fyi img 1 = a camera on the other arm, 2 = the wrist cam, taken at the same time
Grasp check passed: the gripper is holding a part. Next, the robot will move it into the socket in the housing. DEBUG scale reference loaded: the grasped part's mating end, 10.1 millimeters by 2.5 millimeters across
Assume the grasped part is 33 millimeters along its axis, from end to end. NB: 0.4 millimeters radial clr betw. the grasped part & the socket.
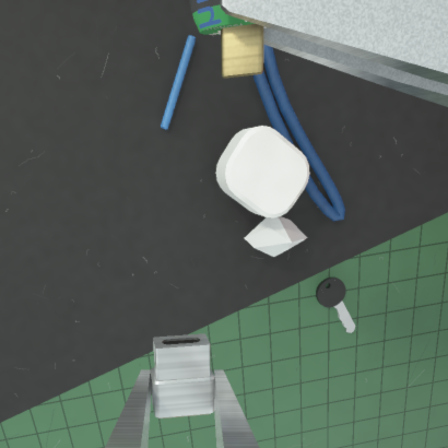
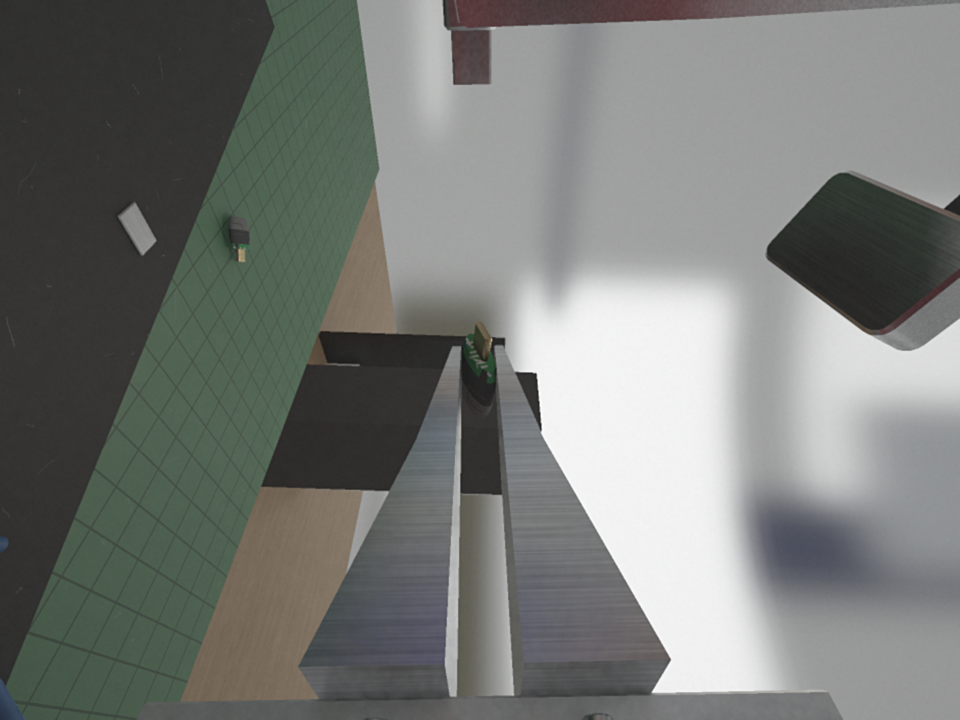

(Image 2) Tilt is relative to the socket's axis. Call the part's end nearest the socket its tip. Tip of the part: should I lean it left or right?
Left.
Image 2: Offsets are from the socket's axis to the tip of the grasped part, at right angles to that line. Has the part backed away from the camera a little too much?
No
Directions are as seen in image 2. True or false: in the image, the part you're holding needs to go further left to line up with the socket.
True
